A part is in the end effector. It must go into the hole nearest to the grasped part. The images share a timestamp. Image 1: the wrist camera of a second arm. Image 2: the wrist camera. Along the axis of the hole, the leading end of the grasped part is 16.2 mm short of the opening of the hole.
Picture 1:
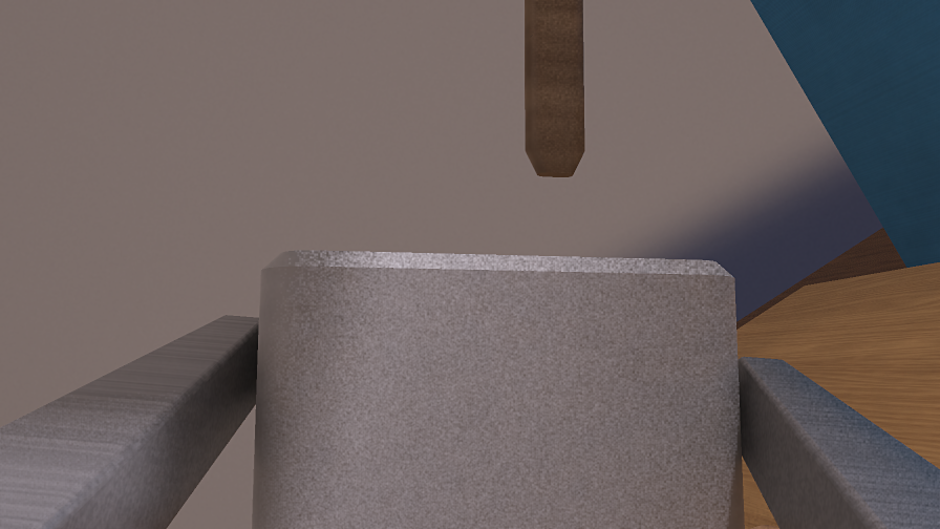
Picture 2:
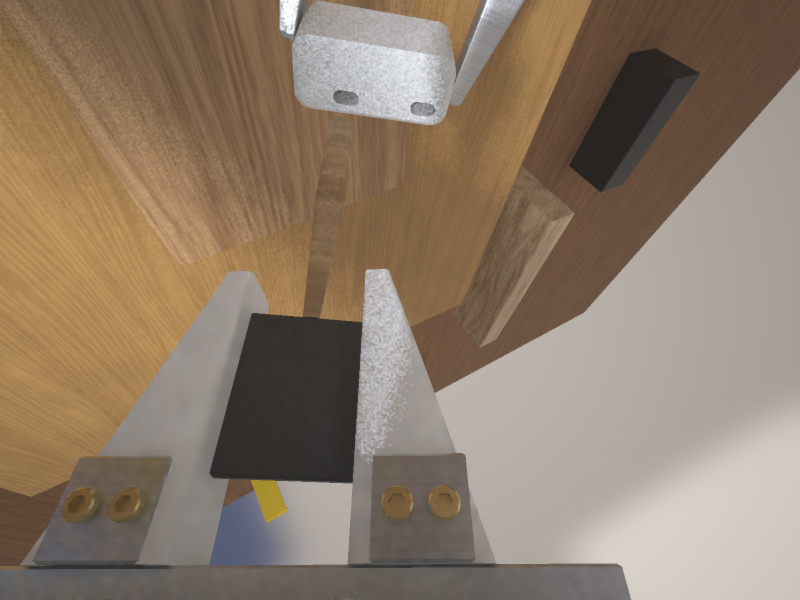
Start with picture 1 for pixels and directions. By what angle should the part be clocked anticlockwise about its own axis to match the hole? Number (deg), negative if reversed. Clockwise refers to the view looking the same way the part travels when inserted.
0
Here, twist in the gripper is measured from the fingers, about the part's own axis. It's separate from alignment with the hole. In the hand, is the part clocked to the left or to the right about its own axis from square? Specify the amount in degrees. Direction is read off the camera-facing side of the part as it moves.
10 degrees left
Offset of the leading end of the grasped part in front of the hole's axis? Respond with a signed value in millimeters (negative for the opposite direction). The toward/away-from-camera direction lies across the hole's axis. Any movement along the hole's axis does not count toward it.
0
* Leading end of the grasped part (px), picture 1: (555, 175)
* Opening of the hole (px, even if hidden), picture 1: (556, 273)
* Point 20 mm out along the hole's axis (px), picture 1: (555, 151)
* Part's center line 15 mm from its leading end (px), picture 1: (554, 86)
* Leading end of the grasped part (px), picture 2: (342, 119)
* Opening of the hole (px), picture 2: (345, 98)
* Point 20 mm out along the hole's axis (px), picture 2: (342, 123)
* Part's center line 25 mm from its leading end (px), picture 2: (336, 156)
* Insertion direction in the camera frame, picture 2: [0.00, -0.81, 0.59]
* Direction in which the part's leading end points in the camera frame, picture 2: [0.00, -0.81, 0.58]
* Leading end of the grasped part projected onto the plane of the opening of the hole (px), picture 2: (345, 98)
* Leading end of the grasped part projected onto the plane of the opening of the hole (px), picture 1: (556, 273)
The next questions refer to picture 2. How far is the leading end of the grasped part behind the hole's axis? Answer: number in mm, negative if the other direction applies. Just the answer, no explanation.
0
